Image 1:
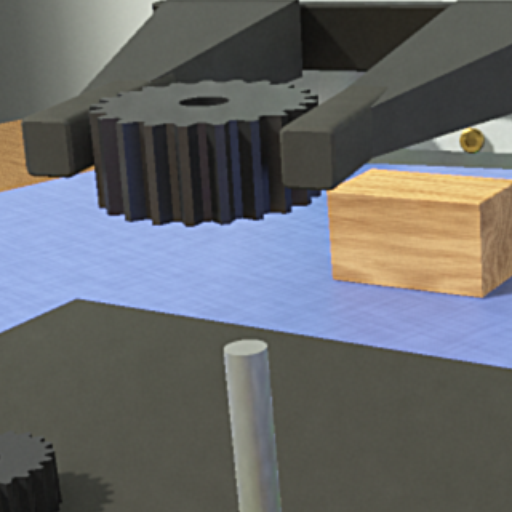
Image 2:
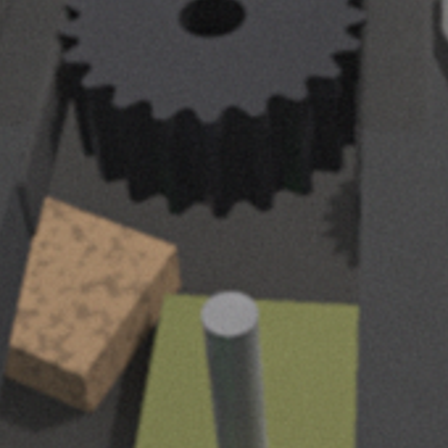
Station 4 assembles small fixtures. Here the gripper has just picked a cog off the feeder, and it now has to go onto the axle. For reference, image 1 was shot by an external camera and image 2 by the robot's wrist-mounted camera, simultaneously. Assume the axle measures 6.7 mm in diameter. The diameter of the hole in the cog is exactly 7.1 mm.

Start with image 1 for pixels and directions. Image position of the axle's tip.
(245, 347)
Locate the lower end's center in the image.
(210, 195)
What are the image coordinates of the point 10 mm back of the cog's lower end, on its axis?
(205, 125)
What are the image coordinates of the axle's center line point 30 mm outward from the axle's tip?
(227, 155)
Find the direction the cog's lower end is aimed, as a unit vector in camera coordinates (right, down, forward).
[0.04, 0.93, 0.35]
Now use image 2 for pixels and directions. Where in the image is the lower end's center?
(222, 111)
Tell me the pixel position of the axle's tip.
(229, 313)
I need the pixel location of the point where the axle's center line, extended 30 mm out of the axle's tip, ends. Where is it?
(214, 131)
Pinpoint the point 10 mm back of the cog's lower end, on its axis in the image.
(214, 41)
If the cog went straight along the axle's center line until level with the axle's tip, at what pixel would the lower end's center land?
(234, 266)
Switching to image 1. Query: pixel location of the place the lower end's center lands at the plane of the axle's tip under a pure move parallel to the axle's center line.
(227, 365)
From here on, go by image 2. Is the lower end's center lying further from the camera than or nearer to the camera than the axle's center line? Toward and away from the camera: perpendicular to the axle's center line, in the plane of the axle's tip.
Further
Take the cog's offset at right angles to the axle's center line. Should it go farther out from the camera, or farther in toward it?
Farther in toward the camera, 7 mm.
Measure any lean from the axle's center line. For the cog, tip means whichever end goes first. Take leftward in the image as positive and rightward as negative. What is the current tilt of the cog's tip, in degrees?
-2°
